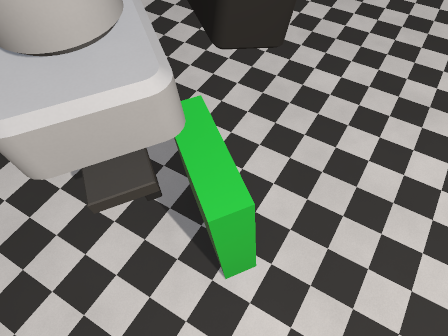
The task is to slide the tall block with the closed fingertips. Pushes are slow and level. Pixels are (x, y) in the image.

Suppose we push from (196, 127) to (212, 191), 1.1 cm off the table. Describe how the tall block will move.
It slides along with almost no turn.
